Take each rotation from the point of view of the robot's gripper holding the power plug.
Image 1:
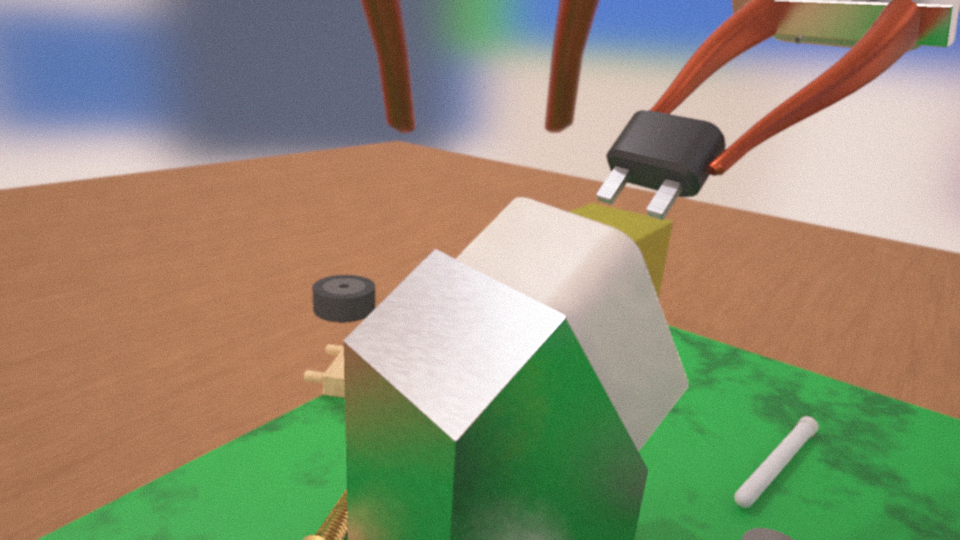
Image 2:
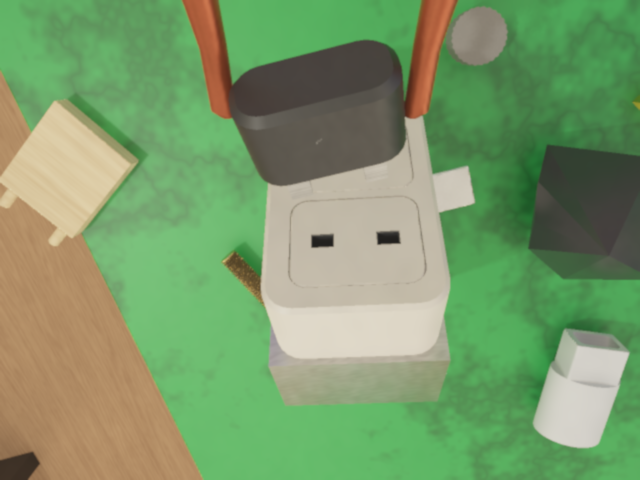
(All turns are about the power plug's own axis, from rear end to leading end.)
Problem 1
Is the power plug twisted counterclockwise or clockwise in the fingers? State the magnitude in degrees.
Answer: Counterclockwise, 9 degrees
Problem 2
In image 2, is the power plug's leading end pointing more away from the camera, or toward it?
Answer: Away
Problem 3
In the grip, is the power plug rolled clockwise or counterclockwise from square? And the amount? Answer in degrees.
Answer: Counterclockwise, 9 degrees
